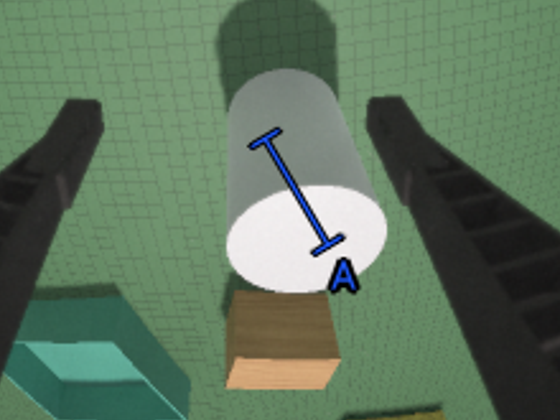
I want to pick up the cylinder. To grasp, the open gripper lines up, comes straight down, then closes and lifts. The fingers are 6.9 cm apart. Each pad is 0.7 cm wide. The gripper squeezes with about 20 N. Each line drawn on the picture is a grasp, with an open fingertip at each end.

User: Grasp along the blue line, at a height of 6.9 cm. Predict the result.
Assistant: It's held firmly, and lifts cleanly.
